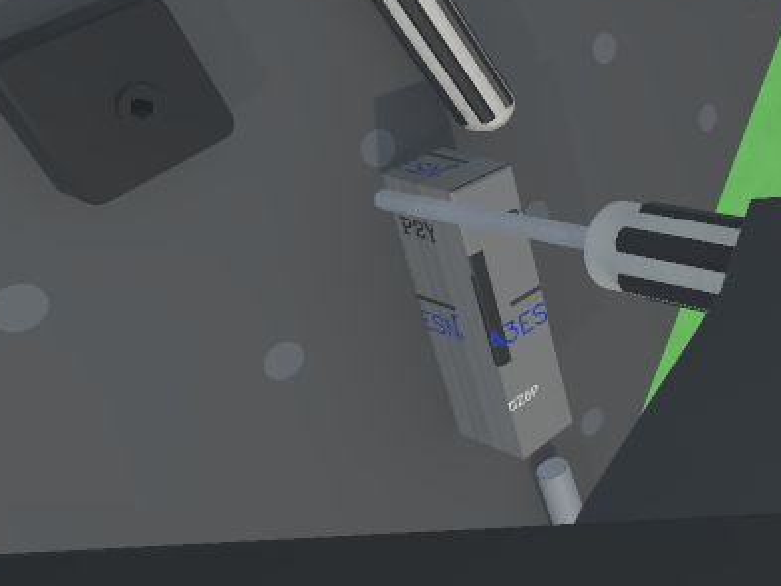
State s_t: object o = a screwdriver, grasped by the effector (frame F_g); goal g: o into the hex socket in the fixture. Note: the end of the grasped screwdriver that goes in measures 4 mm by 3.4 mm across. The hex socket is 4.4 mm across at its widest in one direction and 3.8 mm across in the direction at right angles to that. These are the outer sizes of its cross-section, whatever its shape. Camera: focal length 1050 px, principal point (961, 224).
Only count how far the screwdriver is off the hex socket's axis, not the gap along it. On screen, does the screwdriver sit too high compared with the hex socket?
No
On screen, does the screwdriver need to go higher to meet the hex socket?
Yes
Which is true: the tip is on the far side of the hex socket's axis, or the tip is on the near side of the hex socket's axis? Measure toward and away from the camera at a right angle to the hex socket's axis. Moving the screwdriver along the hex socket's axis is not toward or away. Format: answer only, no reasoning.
Far side
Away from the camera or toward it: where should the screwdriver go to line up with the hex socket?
Toward it
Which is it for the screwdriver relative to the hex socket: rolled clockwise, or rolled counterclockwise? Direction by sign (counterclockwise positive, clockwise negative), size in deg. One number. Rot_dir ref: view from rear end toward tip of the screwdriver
+1
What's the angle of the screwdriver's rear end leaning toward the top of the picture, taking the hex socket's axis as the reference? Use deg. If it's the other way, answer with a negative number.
+3
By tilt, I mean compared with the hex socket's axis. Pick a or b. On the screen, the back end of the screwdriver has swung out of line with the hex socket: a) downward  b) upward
b
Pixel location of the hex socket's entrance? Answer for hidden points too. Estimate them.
(143, 107)
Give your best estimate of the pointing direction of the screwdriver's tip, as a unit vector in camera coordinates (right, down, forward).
[-0.90, -0.14, 0.42]
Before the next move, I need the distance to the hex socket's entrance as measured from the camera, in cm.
27.3 cm
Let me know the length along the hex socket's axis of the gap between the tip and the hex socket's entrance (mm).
57.1 mm
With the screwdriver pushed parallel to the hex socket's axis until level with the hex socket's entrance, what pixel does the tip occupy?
(209, 150)
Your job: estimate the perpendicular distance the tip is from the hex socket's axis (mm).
15.7 mm
